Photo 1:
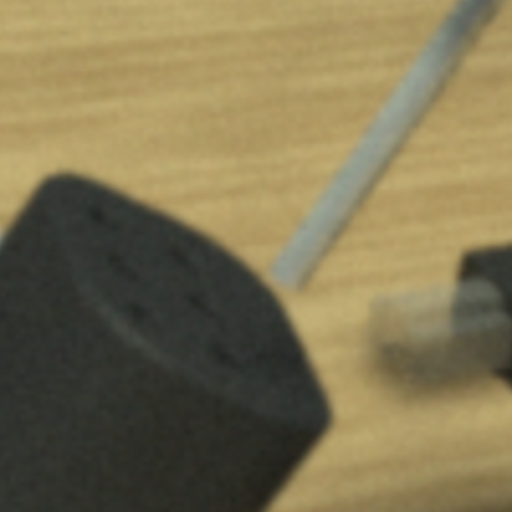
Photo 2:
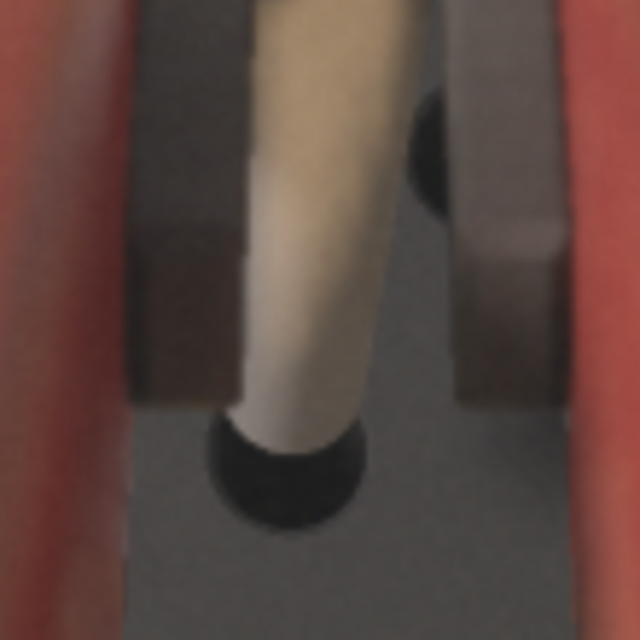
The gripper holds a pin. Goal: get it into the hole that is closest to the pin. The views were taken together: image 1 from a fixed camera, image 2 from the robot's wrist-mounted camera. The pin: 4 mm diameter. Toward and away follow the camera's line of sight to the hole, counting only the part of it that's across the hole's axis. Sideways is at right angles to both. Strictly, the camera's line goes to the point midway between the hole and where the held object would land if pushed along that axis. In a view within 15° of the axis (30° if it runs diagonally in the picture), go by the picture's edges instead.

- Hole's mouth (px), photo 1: [230, 357]
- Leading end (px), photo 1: [284, 281]
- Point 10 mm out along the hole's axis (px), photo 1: [283, 284]
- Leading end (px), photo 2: [292, 382]
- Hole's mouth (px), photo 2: [291, 450]
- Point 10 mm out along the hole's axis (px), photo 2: [290, 391]
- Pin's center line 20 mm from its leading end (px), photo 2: [314, 212]
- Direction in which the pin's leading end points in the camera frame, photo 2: [-0.04, 0.41, 0.91]
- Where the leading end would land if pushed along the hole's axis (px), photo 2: [292, 444]
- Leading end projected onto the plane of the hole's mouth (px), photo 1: [229, 356]
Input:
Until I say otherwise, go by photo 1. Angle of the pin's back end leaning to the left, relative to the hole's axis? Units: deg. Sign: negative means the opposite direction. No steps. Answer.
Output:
+1
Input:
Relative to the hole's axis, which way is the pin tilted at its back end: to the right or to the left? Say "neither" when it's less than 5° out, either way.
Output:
neither
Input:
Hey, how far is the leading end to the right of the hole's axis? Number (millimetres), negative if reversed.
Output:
0
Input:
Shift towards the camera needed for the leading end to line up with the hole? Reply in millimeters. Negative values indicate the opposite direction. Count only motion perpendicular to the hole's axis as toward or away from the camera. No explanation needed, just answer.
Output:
0
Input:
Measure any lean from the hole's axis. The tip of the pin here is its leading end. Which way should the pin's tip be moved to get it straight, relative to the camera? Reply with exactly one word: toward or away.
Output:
away
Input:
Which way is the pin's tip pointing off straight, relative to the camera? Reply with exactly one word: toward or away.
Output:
toward
